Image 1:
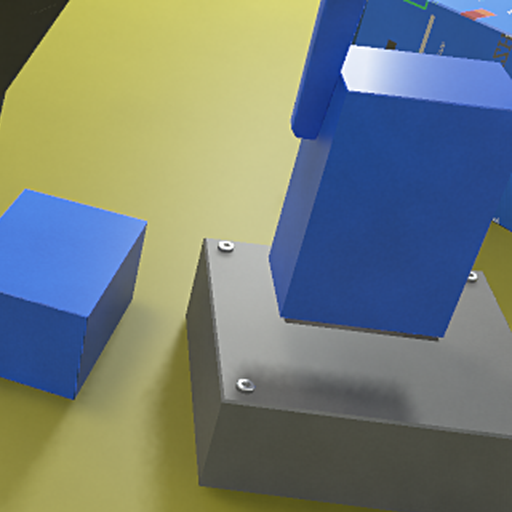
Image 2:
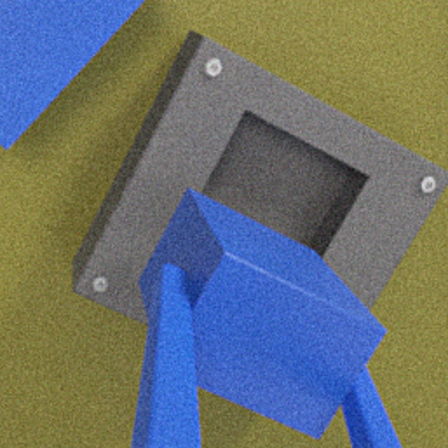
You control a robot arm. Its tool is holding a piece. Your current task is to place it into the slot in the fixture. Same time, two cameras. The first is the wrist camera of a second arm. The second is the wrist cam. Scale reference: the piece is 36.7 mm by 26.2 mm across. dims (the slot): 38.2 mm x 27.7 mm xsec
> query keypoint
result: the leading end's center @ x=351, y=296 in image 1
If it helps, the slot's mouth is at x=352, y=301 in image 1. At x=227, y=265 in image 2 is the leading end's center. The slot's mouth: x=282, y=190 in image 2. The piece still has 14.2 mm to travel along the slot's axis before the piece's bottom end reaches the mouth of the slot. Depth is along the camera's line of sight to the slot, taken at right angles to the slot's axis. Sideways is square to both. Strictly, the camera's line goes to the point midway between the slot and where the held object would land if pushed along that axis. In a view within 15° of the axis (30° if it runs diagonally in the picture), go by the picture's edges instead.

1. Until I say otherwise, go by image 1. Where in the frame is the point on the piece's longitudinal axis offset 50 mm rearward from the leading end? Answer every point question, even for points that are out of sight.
x=420, y=94
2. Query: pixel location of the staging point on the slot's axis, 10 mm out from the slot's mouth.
x=364, y=268
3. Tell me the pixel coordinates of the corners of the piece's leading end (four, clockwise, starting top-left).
x=268, y=258, x=418, y=276, x=443, y=338, x=279, y=318
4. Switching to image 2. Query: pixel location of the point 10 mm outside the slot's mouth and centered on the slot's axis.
x=291, y=199
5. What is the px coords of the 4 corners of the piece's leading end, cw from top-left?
x=187, y=187, x=314, y=251, x=263, y=338, x=138, y=280
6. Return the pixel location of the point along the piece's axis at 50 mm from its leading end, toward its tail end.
x=269, y=342
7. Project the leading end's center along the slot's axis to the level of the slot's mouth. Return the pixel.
x=217, y=249
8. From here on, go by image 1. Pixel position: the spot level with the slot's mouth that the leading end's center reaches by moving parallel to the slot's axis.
x=335, y=345
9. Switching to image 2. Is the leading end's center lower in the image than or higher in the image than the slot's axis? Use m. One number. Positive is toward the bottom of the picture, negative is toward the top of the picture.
0.0153
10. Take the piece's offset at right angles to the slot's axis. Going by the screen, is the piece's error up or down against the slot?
The error is down on the screen.
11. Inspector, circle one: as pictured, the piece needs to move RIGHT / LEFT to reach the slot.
Right
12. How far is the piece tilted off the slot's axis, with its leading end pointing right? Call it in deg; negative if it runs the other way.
0
